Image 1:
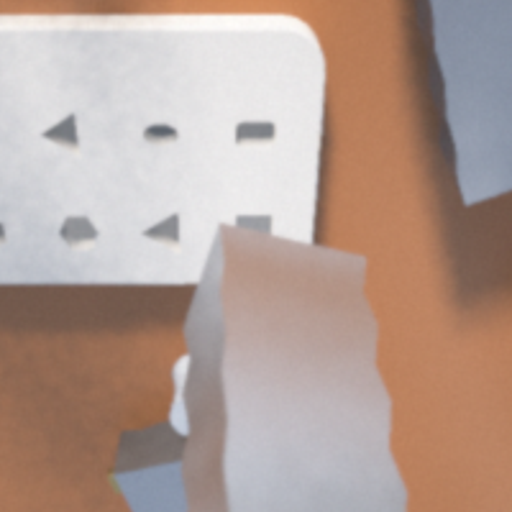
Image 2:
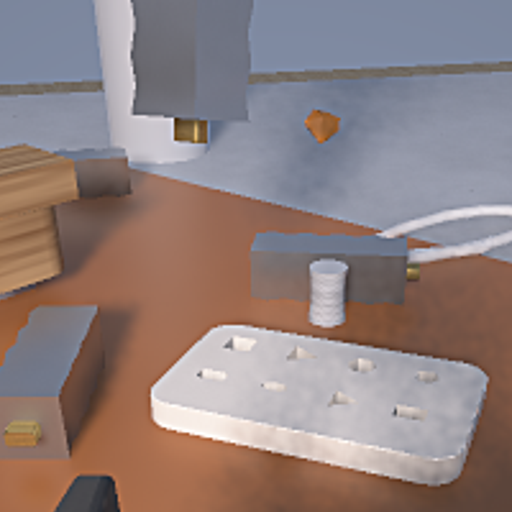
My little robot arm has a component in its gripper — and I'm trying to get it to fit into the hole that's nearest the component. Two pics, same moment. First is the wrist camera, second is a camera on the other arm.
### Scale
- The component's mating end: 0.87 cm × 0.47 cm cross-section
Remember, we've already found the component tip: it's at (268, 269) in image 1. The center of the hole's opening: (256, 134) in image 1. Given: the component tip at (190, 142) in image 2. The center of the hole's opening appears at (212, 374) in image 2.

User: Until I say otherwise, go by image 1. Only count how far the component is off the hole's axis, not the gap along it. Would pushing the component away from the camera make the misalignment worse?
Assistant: No
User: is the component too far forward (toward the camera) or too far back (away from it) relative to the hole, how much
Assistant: too far forward, 5.0 mm
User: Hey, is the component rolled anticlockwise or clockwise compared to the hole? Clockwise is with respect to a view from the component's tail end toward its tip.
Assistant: clockwise
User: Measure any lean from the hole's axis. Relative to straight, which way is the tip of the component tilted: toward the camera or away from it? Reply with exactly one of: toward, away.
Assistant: toward
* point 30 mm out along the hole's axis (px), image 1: (260, 191)
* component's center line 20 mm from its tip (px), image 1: (275, 367)
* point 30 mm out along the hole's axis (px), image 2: (206, 284)
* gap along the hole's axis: 70.4 mm
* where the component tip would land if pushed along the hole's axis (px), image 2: (205, 382)
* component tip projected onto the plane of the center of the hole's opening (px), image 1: (255, 110)
